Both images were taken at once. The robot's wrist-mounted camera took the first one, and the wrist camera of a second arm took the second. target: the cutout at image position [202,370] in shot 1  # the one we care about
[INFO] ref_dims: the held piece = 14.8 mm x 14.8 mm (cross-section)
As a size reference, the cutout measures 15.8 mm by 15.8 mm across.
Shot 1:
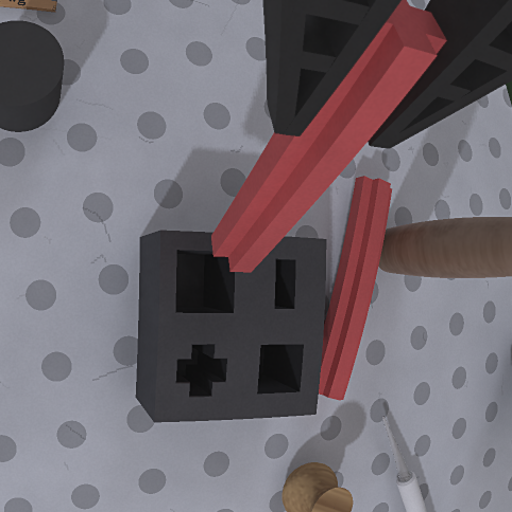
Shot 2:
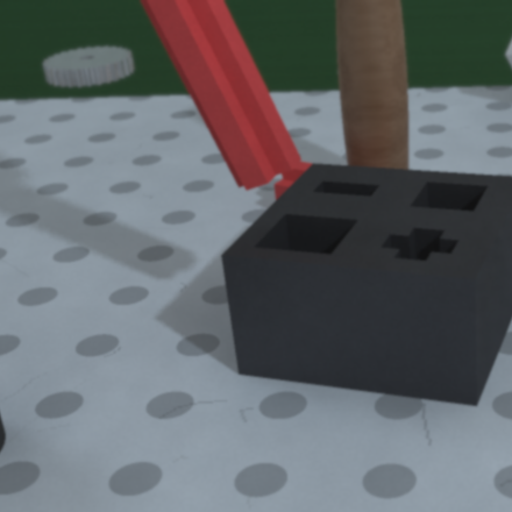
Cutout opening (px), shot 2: x=419, y=243
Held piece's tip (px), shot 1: x=237, y=246
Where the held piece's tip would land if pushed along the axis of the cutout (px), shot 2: x=275, y=220
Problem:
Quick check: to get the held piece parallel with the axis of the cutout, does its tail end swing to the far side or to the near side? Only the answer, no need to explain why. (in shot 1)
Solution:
Far side
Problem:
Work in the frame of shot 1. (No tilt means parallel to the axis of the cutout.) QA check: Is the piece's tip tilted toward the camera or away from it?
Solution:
The tip is tilted 7° away from the camera.
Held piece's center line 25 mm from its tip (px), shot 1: x=270, y=204
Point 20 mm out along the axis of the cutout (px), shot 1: x=225, y=385
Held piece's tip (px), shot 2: x=270, y=173
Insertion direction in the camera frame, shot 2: [0.05, 0.88, 0.46]
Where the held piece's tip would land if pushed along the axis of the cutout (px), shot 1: x=223, y=248
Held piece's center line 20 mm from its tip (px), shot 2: x=229, y=94
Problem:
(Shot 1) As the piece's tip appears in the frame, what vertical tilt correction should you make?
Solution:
Tip tilted up
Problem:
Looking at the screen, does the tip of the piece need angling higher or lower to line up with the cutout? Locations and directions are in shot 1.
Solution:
Higher
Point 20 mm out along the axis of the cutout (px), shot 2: x=415, y=157
